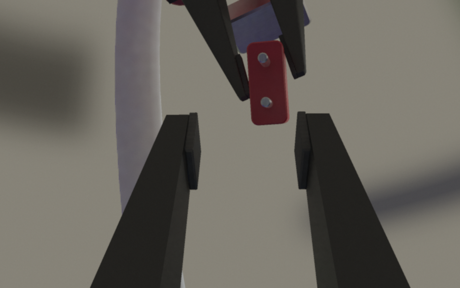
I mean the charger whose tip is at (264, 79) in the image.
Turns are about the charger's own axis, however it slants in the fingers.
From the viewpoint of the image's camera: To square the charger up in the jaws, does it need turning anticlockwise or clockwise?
Anticlockwise
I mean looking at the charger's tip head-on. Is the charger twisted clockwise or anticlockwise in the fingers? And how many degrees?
Clockwise, 18°
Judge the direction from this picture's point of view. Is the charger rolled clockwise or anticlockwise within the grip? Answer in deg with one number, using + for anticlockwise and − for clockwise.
-18
